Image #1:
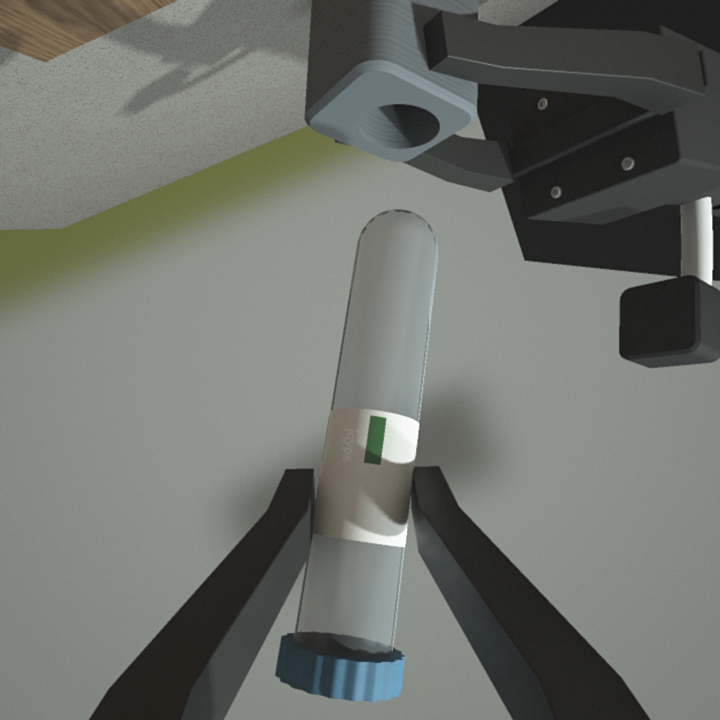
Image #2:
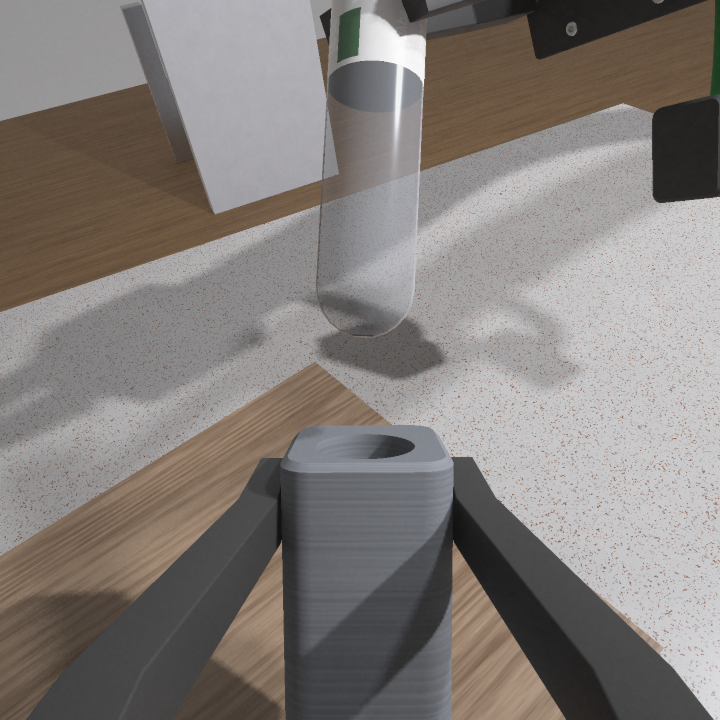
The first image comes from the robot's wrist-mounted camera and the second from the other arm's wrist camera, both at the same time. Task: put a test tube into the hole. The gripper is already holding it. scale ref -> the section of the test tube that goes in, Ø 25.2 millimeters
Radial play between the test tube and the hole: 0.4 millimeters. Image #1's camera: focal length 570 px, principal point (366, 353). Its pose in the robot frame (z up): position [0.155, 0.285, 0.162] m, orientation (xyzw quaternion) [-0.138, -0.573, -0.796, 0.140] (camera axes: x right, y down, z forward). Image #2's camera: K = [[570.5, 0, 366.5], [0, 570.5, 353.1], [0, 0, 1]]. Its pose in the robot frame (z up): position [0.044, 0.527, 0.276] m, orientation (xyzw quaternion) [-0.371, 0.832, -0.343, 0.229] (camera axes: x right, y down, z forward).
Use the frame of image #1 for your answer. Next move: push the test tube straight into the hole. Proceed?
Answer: Not yet. Tilt the test tube's tail end 5° to the right and 8° further from the camera, pivoting on its leading end. Move the test tube 1.8 mm to the left and 2.0 mm nearer to the camera. Then push it straight in.
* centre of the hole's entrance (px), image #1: (399, 127)
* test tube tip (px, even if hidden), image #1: (402, 215)
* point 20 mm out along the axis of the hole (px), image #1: (397, 186)
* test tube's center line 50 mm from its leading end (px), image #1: (381, 367)
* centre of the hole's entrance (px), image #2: (365, 445)
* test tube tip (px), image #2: (362, 336)
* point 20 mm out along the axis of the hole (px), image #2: (364, 370)
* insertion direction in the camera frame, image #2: [0.01, 1.00, 0.09]
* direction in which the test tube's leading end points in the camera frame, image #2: [-0.05, 1.00, -0.07]
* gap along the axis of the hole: 28.8 mm
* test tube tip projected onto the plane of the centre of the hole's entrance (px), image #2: (363, 448)
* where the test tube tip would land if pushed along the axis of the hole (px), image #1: (404, 131)
